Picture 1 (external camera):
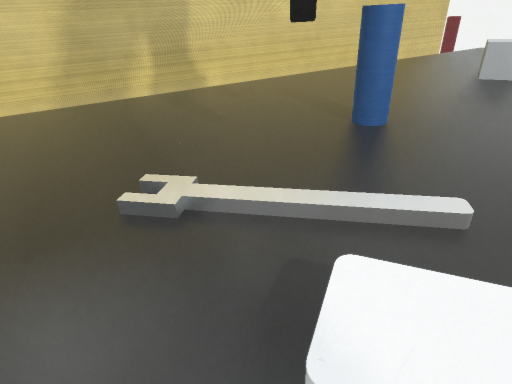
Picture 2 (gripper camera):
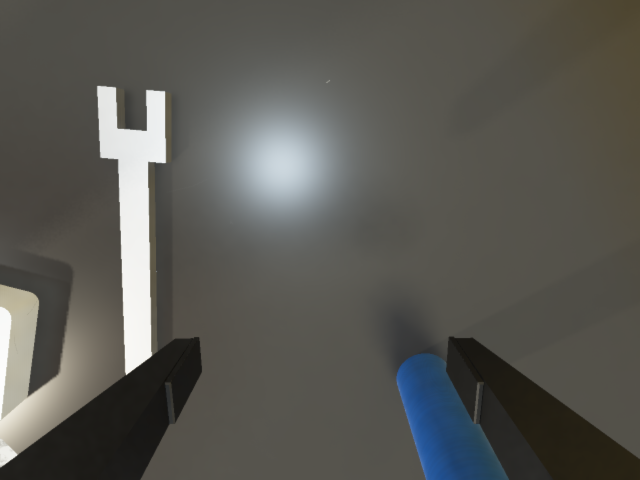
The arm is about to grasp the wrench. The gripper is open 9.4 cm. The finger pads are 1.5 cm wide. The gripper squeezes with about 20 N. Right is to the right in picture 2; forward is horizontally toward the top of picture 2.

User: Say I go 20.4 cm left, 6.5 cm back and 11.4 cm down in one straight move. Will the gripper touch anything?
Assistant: Yes
